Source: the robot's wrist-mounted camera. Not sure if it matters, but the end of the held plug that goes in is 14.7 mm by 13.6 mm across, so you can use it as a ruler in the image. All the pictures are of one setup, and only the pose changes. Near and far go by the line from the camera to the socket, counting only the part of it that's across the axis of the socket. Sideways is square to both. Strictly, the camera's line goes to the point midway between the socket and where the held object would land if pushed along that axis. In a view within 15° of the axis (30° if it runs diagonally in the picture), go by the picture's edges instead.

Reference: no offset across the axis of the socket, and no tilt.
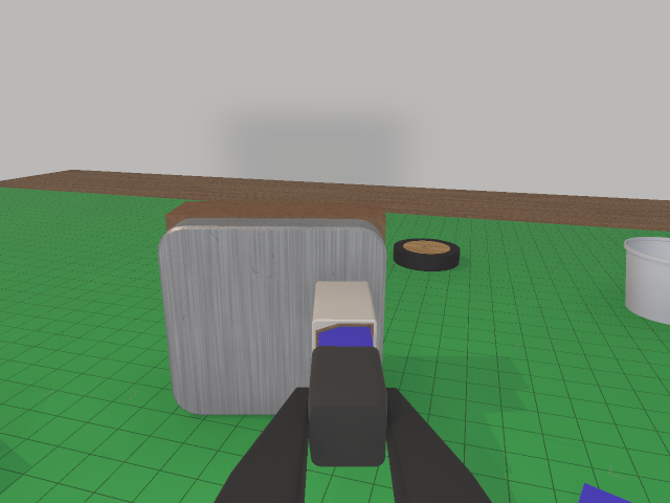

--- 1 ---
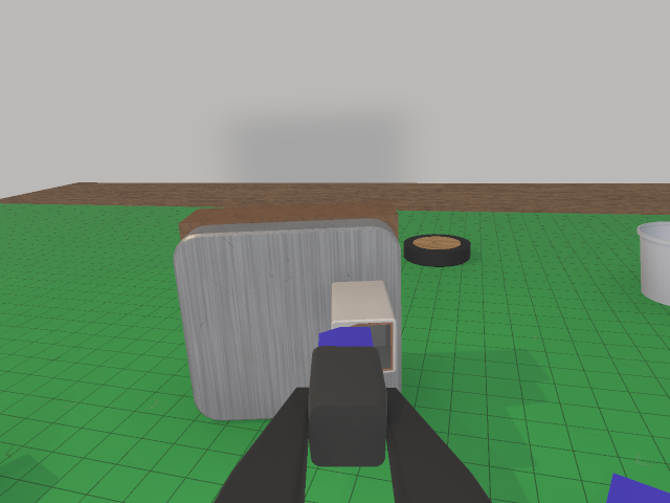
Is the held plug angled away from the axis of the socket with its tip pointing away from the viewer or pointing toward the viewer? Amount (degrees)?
0°
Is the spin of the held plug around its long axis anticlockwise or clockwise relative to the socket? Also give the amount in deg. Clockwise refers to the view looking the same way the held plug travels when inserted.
Clockwise, 3°
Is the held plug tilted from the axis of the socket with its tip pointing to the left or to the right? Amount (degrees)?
0°
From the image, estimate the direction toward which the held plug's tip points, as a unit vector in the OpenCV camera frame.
[0.00, -0.29, 0.96]

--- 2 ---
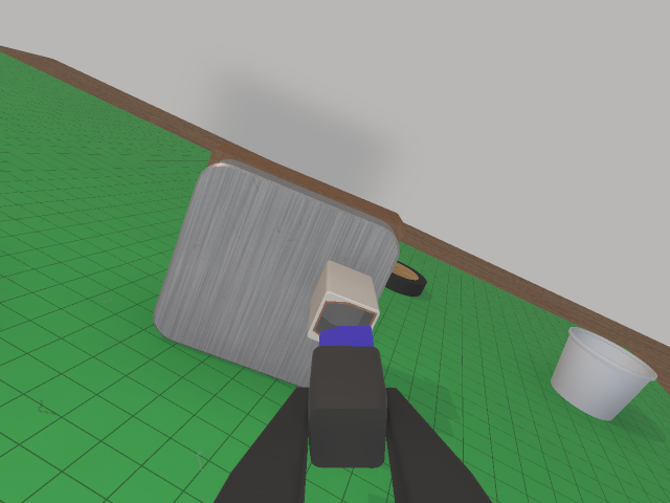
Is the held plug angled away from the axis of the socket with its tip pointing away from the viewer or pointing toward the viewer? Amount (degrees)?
Toward, 1°
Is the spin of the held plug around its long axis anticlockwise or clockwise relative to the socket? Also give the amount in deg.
Anticlockwise, 22°
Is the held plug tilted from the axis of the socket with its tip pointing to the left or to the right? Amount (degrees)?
Right, 1°
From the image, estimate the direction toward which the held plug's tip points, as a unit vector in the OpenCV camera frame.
[0.00, -0.32, 0.95]

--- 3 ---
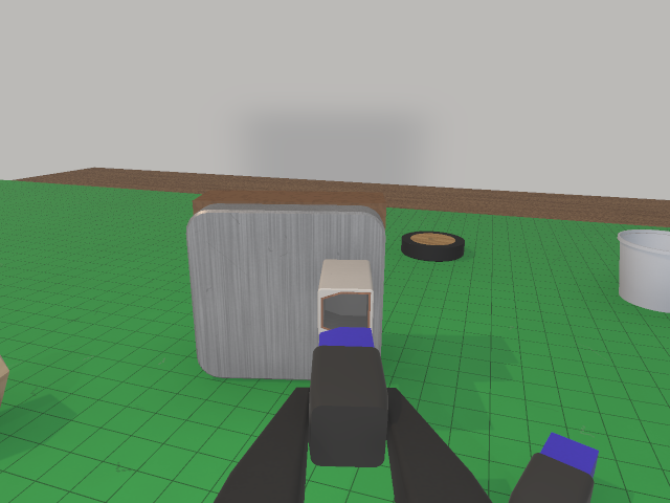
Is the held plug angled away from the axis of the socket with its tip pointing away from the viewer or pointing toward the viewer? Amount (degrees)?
0°
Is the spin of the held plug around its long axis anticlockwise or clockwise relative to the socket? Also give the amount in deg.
Clockwise, 2°
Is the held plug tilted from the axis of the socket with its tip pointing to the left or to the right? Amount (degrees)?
Left, 2°
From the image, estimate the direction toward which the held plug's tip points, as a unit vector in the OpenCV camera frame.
[0.00, -0.29, 0.96]

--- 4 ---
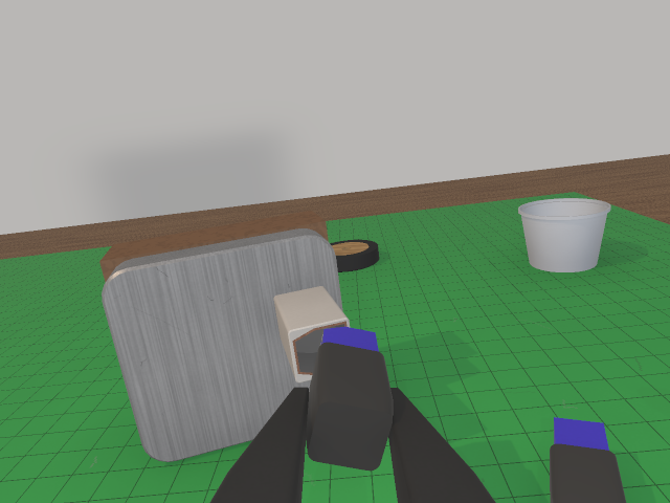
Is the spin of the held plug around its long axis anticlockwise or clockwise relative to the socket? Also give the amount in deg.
Clockwise, 19°
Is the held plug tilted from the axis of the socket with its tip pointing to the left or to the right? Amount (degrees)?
Right, 14°
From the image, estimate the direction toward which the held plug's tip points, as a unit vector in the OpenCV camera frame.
[0.00, -0.29, 0.96]
